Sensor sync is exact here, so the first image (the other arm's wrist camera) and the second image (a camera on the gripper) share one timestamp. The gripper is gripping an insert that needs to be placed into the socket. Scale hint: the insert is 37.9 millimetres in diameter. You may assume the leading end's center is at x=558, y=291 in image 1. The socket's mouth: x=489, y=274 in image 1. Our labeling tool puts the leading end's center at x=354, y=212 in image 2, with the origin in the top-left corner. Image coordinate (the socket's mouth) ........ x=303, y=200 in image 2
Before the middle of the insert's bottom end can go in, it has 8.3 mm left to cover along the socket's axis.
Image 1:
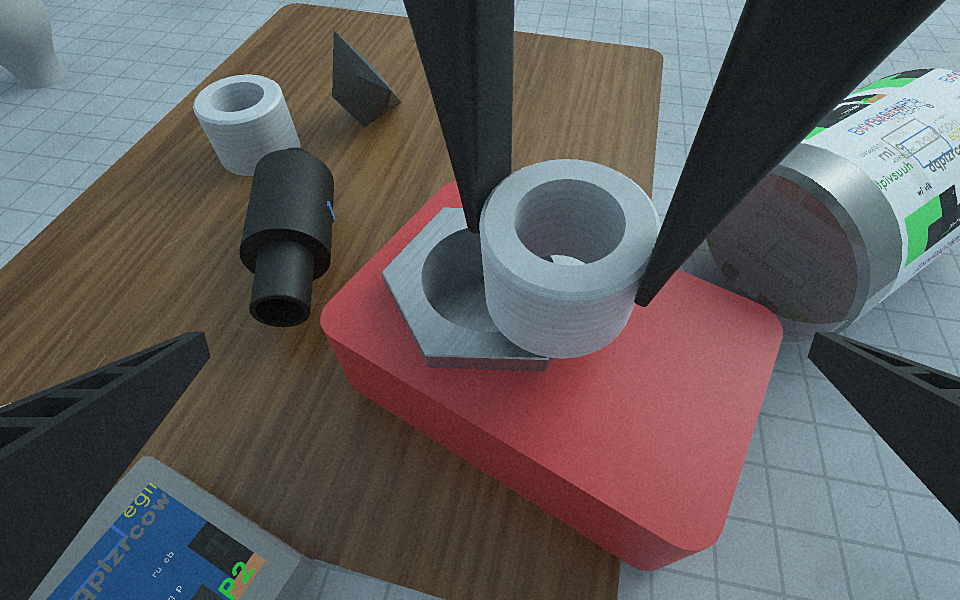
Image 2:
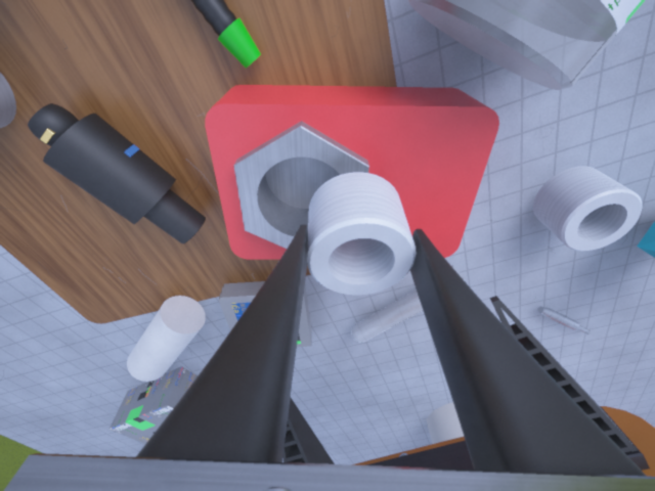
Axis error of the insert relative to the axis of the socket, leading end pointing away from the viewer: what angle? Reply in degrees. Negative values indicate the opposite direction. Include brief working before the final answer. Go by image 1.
Leading end at x=558, y=291
20 mm back along its center line: x=565, y=245
If it were straight, that would be at x=569, y=239
The difference has a component of 6.0 px toward the viewer
At about 3.27 px/mm, that's 6.0 / 3.27 = 1.8 mm
Its back end leans asin(1.8 / 20) = 5° that way, so its leading end points away from the viewer
Answer: 5
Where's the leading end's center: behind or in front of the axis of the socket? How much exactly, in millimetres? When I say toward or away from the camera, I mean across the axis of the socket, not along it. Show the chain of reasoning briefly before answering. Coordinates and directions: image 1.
Image 1: leading end at x=558, y=291, socket at x=489, y=274
Image 2: leading end at x=354, y=212, socket at x=303, y=200
Let g be the gap along the axis, d the offset away from image 1's camera, and s the offset to the right in image 1
s ≈ 19.2 mm
In image 1 it looks -4.0 mm out along the axis: 0.62 g + 0.78 d - 0.09 s = -4.0
In image 2 it looks 3.2 mm out along the axis: 0.49 g - 0.76 d - 0.43 s = 3.2
Solving: g = 8.4 mm, d = -9.6 mm
Answer: 9.6 mm in front
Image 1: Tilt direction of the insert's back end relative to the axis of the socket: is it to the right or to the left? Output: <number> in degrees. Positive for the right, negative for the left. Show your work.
Leading end at x=558, y=291
20 mm back along its center line: x=565, y=245
If it were straight, that would be at x=569, y=239
The difference has a component of 4.0 px to the left
At about 4.47 px/mm, that's 4.0 / 4.47 = 0.9 mm
Its back end leans asin(0.9 / 20) = 3° that way, so its leading end points to the right
Answer: -3
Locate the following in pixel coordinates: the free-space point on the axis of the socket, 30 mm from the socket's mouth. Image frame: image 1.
x=491, y=196
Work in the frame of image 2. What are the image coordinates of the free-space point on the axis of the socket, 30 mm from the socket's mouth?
x=300, y=242
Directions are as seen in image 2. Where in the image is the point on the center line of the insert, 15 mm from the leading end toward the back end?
x=357, y=236
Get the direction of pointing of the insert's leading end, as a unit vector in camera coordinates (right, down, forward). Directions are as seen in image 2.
[-0.02, -0.68, 0.73]
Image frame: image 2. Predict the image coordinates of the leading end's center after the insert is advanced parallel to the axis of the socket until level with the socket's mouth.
x=352, y=202
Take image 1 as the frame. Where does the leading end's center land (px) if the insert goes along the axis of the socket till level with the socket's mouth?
x=554, y=309
